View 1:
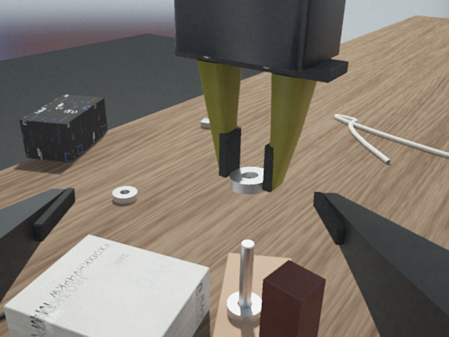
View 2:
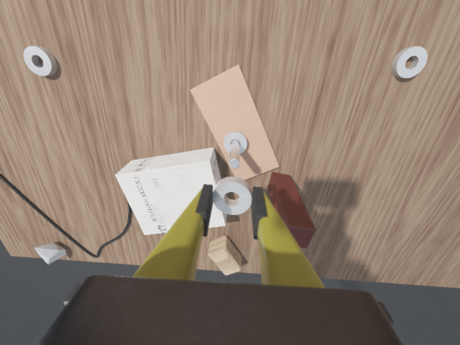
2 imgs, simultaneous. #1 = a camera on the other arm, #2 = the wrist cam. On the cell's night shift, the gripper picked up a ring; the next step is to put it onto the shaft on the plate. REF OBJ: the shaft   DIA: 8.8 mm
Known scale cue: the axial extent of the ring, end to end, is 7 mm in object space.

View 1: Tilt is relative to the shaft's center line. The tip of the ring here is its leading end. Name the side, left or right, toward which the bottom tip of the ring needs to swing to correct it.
left
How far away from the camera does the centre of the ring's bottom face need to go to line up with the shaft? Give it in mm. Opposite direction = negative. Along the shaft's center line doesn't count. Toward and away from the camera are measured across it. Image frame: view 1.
1
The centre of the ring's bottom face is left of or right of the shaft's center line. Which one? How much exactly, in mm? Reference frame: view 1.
0 mm
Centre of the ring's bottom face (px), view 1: (250, 185)
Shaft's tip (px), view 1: (247, 243)
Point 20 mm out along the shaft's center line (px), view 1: (249, 216)
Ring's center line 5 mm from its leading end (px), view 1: (250, 178)
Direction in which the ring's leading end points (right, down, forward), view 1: [0.05, 0.91, 0.40]
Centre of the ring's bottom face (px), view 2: (233, 192)
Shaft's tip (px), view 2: (234, 164)
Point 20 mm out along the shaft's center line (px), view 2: (233, 176)
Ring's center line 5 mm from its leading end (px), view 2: (232, 197)
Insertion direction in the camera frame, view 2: [0.04, -0.46, 0.89]
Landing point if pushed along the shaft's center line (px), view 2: (234, 165)
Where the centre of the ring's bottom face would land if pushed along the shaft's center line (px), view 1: (247, 243)
